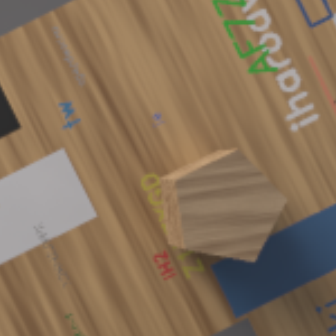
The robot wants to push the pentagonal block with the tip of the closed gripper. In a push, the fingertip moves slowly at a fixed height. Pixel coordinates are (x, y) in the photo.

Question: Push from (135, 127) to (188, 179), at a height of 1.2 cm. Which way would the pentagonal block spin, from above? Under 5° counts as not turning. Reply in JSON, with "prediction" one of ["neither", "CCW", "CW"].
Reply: {"prediction": "neither"}
